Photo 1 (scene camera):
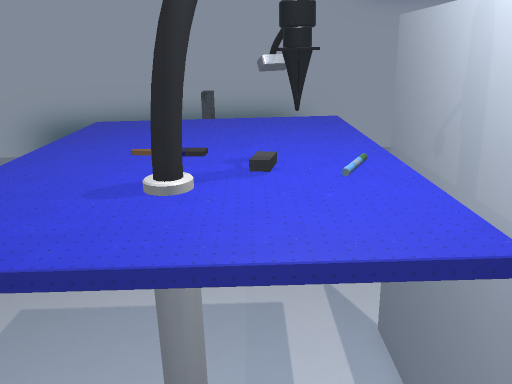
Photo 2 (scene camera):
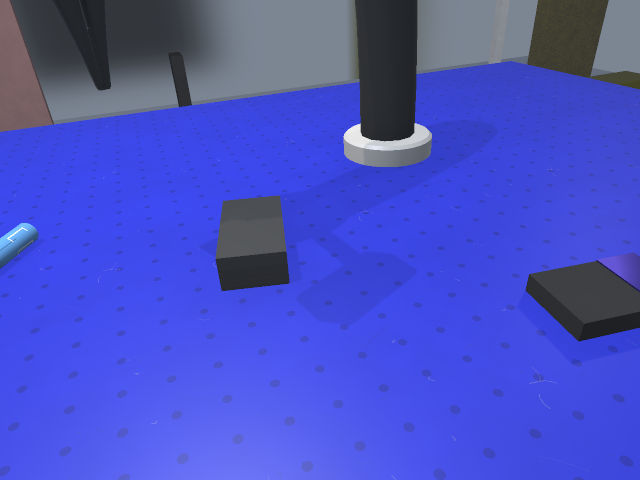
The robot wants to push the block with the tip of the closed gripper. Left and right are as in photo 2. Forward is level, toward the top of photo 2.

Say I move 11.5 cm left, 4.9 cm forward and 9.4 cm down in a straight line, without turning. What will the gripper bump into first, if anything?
Nothing
